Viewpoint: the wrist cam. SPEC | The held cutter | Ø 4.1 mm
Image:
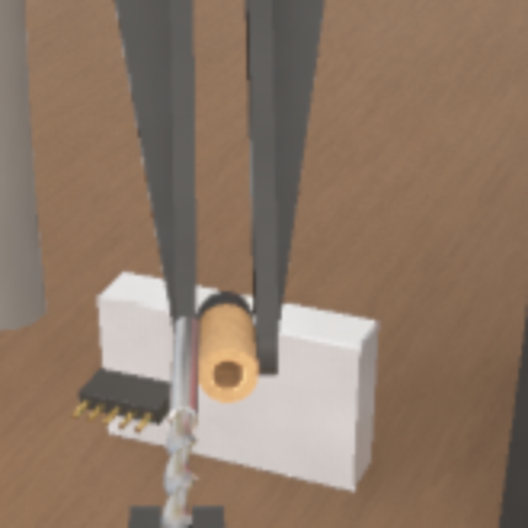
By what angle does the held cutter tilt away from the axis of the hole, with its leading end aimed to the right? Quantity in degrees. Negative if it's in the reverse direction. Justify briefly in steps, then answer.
Leading end at (187, 327)
50 mm back along its center line: (179, 494)
If it were straight, that would be at (187, 494)
The difference has a component of 7.1 px to the left
At about 7.9 px/mm, that's 7.1 / 7.9 = 0.9 mm
Its back end leans asin(0.9 / 50) = 1° that way, so its leading end points to the right
=> 1
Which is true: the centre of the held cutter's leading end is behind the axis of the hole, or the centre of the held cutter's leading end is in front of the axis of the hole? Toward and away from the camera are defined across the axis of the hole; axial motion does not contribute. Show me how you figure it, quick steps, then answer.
Leading end at (187, 327), hole at (228, 376)
Gap along the axis ≈ 10.3 mm
Pushed straight in, it lands at (187, 301)
Its miss has a component of 76.3 px toward the viewer
Scale that way ≈ 5.5 px/mm
Offset = 76.3 / 5.5 = 13.9 mm
=> in front
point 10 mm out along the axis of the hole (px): (229, 404)
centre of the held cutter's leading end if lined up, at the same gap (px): (229, 404)
